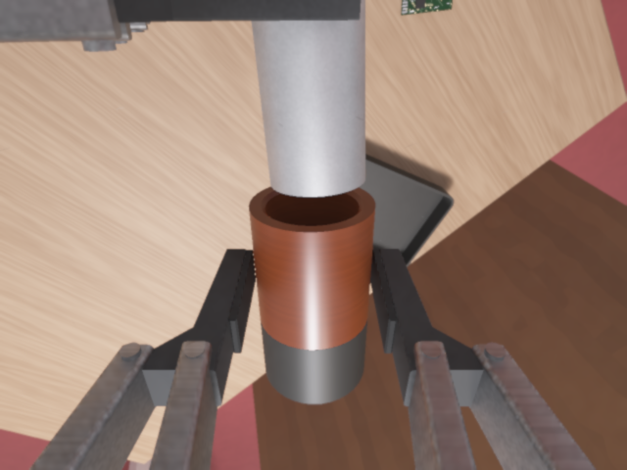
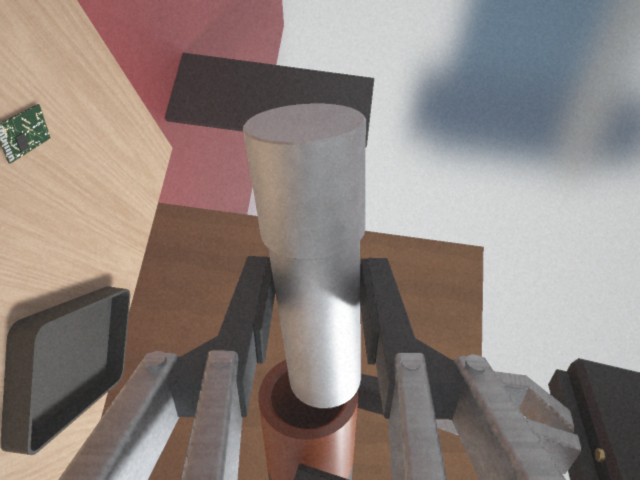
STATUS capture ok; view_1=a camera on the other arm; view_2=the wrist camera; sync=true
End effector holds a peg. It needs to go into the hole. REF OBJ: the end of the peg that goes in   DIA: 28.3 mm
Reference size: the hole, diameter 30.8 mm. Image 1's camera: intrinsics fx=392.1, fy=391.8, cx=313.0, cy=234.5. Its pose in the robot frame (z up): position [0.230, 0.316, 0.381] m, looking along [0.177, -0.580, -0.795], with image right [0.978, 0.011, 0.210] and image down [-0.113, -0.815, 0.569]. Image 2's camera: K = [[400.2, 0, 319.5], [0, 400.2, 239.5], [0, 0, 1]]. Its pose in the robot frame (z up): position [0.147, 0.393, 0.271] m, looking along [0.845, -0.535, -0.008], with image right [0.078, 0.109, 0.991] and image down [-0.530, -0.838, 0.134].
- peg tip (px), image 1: x=317, y=179
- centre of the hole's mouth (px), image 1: x=312, y=202
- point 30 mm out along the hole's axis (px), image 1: x=310, y=107
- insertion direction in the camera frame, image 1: [0.01, 0.87, 0.49]
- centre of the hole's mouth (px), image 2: x=308, y=392
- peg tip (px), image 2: x=324, y=375
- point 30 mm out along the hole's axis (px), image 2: x=306, y=340
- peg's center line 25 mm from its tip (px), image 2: x=321, y=332
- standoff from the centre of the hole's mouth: 10.4 mm
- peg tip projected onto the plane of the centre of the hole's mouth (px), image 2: x=324, y=392
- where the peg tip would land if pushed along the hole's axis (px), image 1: x=318, y=210
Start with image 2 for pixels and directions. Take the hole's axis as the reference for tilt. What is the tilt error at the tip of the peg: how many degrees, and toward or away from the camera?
2° away from the camera
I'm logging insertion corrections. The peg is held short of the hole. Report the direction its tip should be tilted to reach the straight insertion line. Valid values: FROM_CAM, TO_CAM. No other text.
TO_CAM
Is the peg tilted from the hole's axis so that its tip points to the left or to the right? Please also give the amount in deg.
3 deg right
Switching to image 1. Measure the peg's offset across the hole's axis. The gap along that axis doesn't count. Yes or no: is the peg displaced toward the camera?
Yes
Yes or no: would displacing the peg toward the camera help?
No
